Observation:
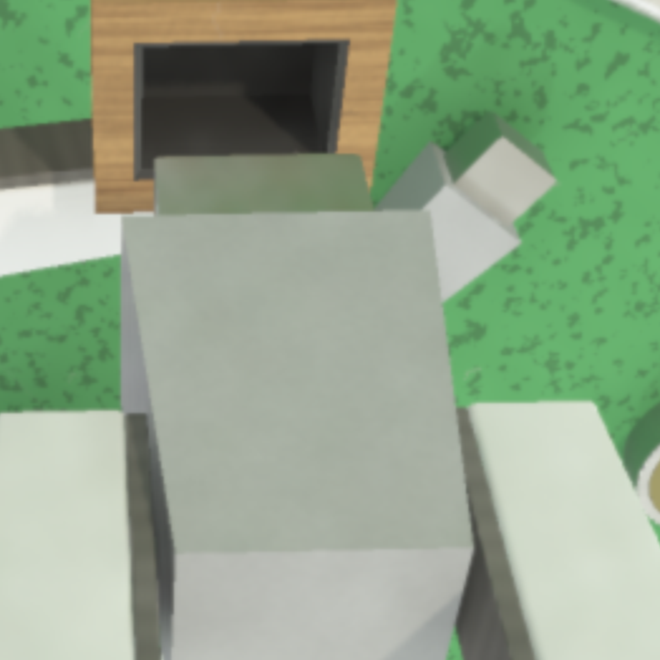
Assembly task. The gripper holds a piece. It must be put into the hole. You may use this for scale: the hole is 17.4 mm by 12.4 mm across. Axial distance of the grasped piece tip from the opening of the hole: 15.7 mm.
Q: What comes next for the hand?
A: It's lined up and straight, so slide it straight in.
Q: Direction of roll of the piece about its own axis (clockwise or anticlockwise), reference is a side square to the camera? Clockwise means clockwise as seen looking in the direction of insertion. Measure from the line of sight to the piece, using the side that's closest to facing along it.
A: Clockwise
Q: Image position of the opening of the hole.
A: (237, 112)
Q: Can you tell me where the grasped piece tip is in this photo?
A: (252, 212)
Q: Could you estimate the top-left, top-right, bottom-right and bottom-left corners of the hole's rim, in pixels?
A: (142, 50), (340, 47), (326, 170), (141, 173)
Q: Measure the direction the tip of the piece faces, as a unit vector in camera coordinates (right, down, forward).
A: [-0.02, -0.74, 0.68]
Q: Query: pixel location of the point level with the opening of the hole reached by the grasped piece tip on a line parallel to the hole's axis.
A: (237, 112)
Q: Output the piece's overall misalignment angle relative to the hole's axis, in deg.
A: 0.0°
